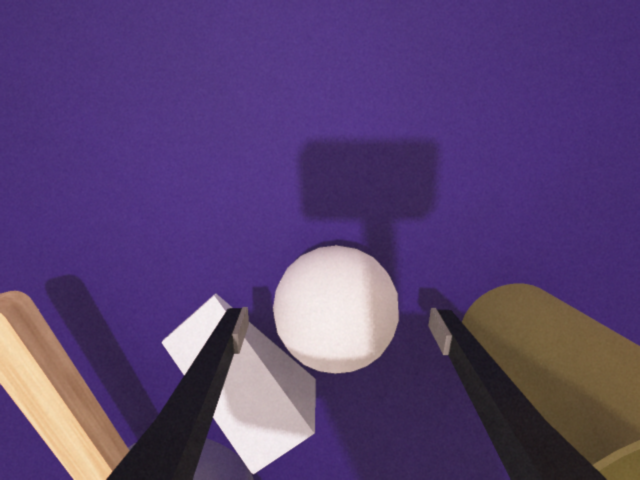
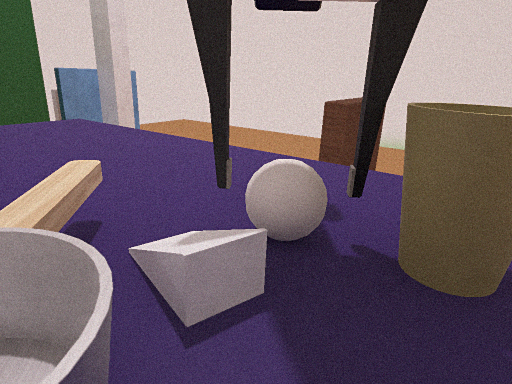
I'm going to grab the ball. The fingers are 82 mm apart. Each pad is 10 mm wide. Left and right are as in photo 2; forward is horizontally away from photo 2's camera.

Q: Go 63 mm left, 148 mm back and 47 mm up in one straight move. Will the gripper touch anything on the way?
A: No
